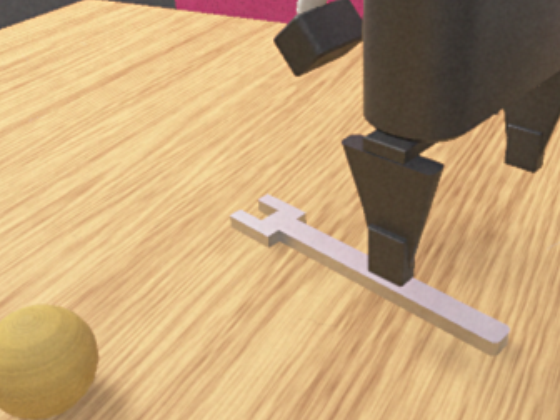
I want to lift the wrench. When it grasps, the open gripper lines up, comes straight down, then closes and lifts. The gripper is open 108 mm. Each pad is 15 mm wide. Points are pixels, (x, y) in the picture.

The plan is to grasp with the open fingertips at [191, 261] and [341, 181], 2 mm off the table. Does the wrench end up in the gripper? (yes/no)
yes
